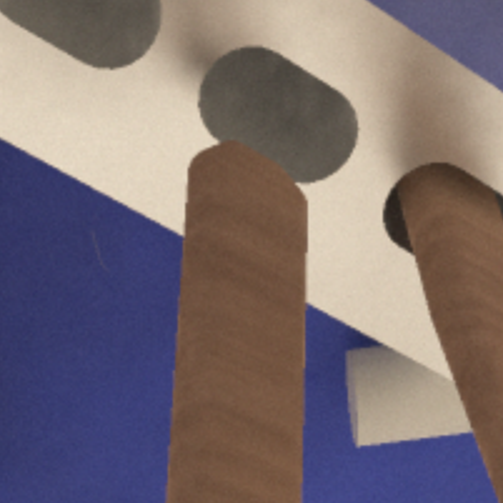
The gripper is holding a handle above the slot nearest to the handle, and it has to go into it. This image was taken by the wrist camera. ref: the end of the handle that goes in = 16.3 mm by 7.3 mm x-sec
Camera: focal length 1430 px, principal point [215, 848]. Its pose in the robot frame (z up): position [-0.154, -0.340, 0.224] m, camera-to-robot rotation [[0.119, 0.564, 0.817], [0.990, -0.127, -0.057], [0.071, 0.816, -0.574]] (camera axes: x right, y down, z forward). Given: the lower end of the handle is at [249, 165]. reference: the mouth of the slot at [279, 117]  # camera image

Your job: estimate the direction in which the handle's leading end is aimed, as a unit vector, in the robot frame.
[-0.19, 0.14, -0.97]
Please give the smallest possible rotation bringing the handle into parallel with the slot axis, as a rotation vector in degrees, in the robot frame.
[-8, -11, 0]
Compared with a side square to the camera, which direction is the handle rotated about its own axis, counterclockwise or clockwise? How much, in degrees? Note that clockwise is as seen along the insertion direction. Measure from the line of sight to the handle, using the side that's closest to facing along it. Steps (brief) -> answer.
Across its leading end, its midline runs from [216, 146] to [281, 183]
Square to the camera, that would run from [210, 163] to [288, 167]
So it's rolled about 32° clockwise
=> 32° clockwise
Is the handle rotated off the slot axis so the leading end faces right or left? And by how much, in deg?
9° right
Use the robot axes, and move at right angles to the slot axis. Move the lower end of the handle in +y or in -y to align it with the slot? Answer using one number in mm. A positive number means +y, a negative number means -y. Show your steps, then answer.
Move right ≈ 4.7 mm, along [-0.07, 1.00, 0.00]
Move away from the camera ≈ 0.5 mm, along [1.00, 0.07, 0.00]
y: 4.7 × 1.0 + 0.5 × 0.07 = 4.7 mm
=> 4.7
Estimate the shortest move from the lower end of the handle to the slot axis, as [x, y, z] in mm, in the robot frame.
[0.2, 4.7, 0.0]
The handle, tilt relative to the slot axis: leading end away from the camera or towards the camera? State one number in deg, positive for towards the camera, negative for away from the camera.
11
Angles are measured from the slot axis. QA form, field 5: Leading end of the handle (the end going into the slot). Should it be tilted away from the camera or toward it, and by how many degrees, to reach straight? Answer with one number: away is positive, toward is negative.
11°
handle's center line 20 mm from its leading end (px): [244, 289]
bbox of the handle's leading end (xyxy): [214, 140, 284, 190]
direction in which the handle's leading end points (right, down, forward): [0.04, -0.92, 0.39]
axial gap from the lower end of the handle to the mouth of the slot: 10.3 mm
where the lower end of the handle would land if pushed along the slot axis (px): [242, 122]
